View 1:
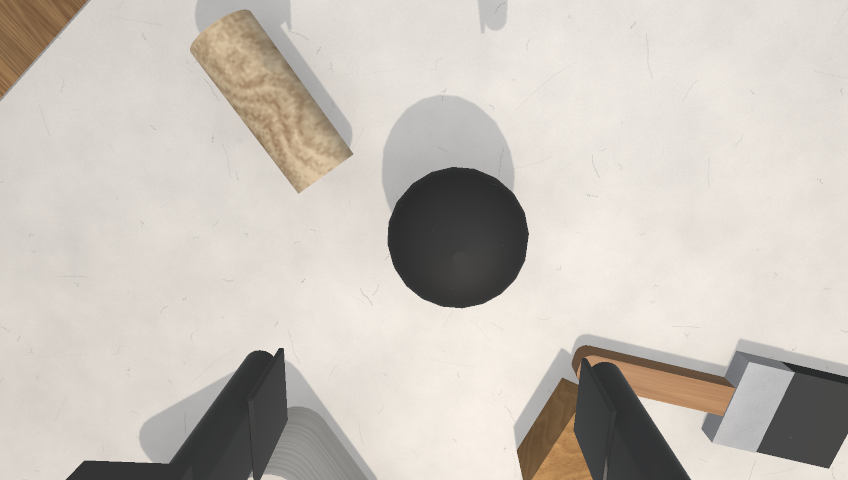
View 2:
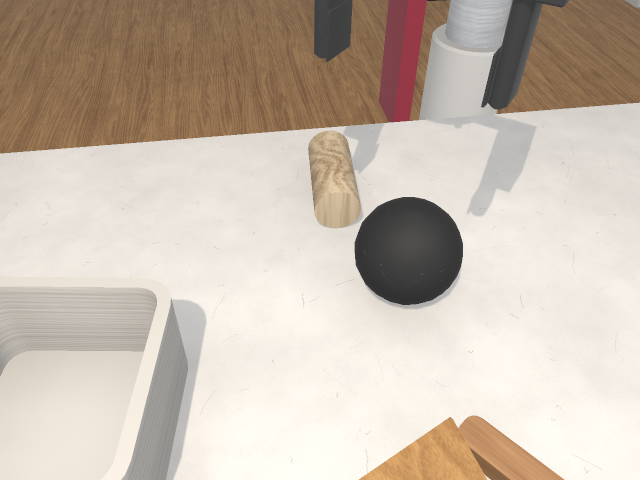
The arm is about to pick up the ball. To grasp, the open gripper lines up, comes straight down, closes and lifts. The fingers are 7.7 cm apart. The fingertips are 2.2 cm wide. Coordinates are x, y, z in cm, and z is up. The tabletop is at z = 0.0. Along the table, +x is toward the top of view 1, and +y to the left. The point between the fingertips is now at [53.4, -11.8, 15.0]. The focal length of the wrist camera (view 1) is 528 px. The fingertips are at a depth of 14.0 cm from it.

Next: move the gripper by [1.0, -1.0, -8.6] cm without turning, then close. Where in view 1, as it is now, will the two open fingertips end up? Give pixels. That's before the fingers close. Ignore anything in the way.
[366, 254] and [551, 259]

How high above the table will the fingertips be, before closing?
6.5 cm

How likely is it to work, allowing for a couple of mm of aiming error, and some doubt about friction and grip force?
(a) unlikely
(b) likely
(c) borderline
a

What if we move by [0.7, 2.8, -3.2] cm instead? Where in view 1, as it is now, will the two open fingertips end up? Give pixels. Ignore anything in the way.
[227, 311] and [465, 319]

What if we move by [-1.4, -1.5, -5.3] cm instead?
[370, 342] and [580, 349]

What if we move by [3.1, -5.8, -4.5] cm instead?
[492, 231] and [729, 238]
